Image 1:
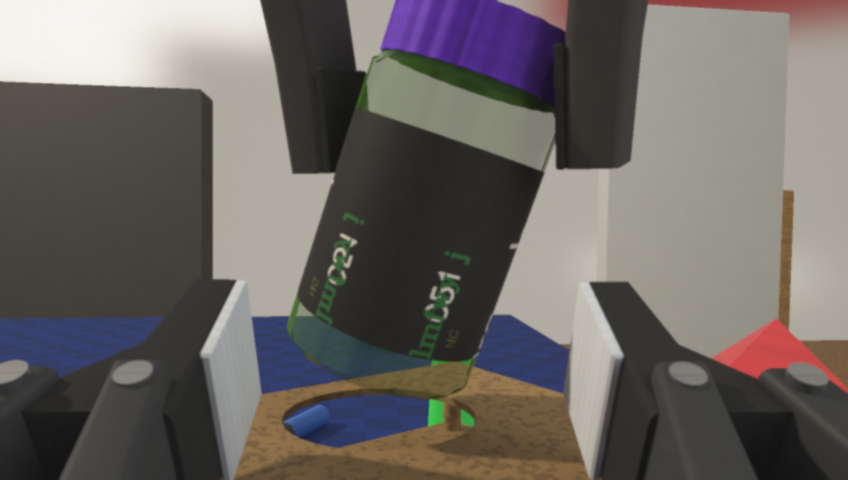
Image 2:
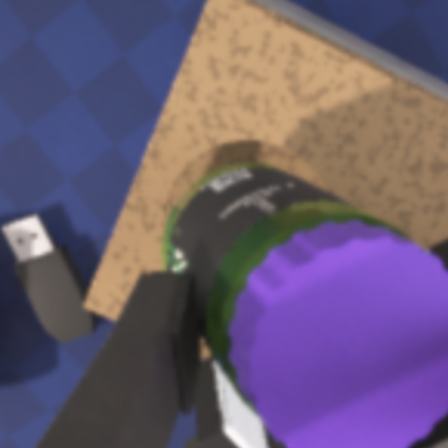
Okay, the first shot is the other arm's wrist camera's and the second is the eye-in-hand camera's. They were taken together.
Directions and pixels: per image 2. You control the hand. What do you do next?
Tilt the gripped container's rear end 18 degrees left and 8 degrees to the far side, pivoting on its leading end. Move the gripped container 1.7 mm to the near side. Then slide it straight in.
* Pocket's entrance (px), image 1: (380, 414)
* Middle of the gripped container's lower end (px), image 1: (376, 357)
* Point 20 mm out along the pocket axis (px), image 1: (381, 322)
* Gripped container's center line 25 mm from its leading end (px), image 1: (413, 247)
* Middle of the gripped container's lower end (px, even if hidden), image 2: (246, 249)
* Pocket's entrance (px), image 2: (250, 226)
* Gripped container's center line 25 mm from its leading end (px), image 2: (277, 277)
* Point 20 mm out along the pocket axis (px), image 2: (244, 251)
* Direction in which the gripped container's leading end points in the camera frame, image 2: [-0.33, -0.32, 0.89]
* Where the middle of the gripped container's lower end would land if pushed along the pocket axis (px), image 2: (250, 233)
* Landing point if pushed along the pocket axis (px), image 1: (375, 416)
